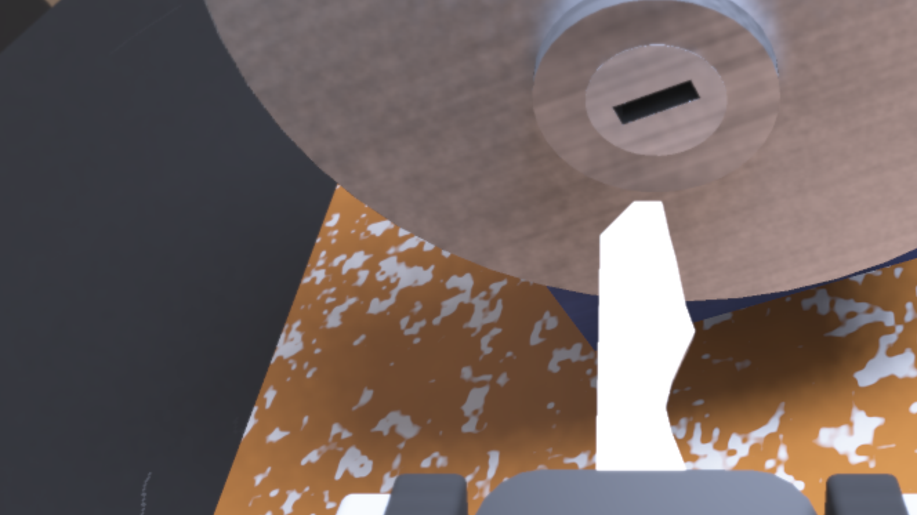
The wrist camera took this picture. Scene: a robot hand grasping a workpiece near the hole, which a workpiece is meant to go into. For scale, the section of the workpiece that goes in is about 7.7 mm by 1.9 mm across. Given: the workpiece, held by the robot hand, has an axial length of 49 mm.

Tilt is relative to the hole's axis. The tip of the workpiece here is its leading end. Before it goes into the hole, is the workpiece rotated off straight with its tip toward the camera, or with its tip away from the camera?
It's rotated with its tip toward the camera.
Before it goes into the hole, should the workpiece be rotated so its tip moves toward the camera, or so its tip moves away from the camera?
It should be rotated so its tip moves away from the camera.
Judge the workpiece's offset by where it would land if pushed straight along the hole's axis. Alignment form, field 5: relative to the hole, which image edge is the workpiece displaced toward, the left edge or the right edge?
Left edge
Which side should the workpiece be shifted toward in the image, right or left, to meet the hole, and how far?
Right, 0.8 mm
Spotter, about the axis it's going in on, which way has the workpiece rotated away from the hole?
Clockwise
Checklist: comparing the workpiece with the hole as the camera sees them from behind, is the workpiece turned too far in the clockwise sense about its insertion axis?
Yes
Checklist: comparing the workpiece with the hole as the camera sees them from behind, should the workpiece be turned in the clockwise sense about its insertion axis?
No
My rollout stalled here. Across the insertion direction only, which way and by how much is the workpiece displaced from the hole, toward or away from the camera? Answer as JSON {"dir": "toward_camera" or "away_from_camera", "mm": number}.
{"dir": "toward_camera", "mm": 3.3}
